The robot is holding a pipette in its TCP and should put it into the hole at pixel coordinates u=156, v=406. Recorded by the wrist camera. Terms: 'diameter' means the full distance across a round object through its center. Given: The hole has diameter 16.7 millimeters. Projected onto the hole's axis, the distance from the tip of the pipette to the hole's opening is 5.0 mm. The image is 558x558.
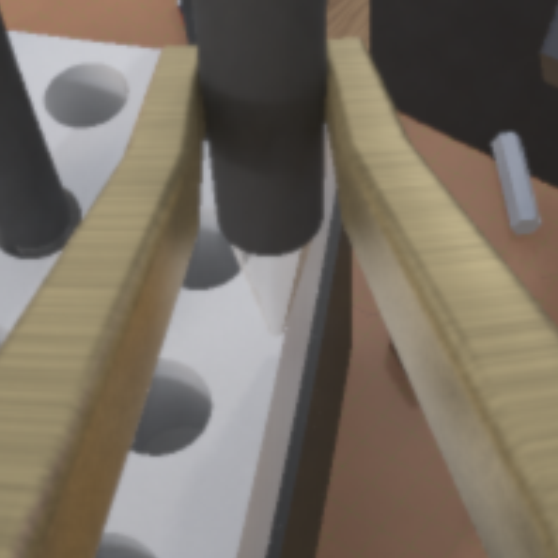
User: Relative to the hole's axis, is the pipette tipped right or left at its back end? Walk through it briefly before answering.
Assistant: Tip at x=276, y=329
50 mm back along its center line: x=265, y=122
If it were straight, that would be at x=249, y=130
The difference has a component of 18.4 px right
At about 8.94 px/mm, that's 18.4 / 8.94 = 2.1 mm
Its back end leans asin(2.1 / 50) = 2° that way, so its tip points left
Answer: Right
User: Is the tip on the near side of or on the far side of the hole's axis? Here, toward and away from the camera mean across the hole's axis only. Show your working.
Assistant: Tip at x=276, y=329, hole at x=156, y=406
Gap along the axis ≈ 5.0 mm
Pushed straight in, it lands at x=278, y=343
Its miss has a component of 33.1 px to the far side
Scale that way ≈ 5.75 px/mm
Offset = 33.1 / 5.75 = 5.8 mm
Answer: Far side
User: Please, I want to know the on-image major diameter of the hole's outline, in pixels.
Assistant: 111 px
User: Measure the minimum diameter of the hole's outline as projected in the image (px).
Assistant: 97 px
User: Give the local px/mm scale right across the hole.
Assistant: 6.7
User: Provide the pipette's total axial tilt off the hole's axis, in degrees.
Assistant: 2°
